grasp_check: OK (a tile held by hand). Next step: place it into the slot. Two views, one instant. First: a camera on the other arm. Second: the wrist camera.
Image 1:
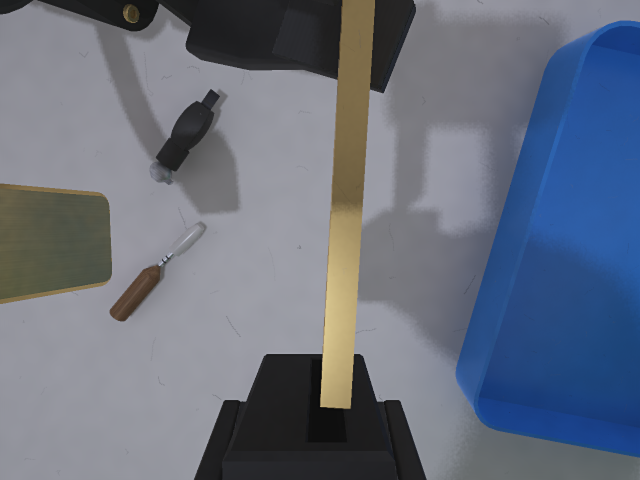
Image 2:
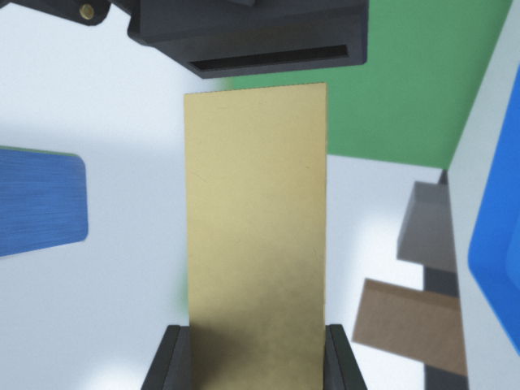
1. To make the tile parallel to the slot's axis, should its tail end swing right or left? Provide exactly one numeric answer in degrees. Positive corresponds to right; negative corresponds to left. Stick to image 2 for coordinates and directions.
-1.6
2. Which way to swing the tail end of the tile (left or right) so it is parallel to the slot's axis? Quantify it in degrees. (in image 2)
1.6 degrees left
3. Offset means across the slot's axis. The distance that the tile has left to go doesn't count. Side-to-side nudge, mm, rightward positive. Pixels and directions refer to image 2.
3.0 mm
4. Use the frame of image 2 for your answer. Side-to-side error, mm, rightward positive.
-3.0 mm
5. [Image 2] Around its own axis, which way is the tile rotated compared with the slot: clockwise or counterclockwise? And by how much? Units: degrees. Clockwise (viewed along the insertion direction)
1.2 degrees clockwise
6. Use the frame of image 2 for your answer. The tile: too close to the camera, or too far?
Too far
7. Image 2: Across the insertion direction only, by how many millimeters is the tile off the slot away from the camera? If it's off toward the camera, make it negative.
+2.8 mm
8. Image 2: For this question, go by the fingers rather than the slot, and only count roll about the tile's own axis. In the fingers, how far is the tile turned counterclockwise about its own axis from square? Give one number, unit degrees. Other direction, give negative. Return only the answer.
17.3
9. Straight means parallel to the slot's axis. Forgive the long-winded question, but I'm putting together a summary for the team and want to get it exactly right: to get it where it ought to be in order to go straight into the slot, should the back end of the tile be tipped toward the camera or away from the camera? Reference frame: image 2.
Toward
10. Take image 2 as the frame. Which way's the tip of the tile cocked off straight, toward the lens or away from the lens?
Toward
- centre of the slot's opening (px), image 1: [325, 390]
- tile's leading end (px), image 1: [333, 366]
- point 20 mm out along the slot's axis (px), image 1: [325, 303]
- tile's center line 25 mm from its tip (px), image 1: [340, 251]
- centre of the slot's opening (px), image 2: [264, 59]
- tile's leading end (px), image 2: [252, 90]
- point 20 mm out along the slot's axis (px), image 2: [263, 138]
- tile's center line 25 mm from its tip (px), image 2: [253, 184]
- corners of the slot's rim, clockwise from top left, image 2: [188, 62], [345, 45], [347, 56], [200, 71]
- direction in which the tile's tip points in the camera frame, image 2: [-0.01, -1.00, -0.08]
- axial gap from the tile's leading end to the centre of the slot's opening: 0.0070 m
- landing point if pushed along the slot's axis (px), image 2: [253, 63]
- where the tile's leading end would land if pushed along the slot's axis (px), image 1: [333, 397]
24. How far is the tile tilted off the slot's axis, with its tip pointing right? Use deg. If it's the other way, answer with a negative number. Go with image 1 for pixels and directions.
-3.1
